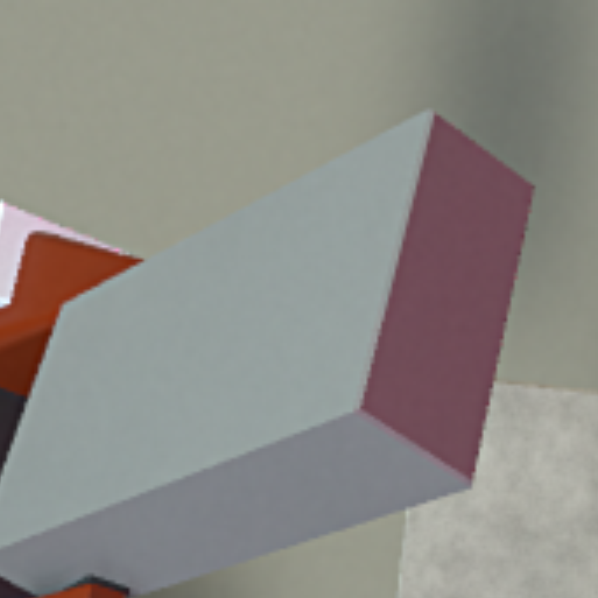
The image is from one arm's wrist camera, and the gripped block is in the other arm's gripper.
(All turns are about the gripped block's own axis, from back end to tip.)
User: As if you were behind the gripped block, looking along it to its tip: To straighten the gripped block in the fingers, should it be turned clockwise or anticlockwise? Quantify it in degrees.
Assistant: Clockwise, 6°
